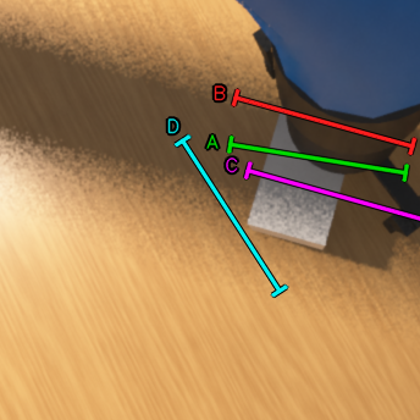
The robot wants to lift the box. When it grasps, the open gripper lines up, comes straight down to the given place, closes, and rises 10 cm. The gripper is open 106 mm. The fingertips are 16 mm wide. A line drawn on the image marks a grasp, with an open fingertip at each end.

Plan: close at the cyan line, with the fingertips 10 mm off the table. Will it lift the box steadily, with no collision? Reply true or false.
false
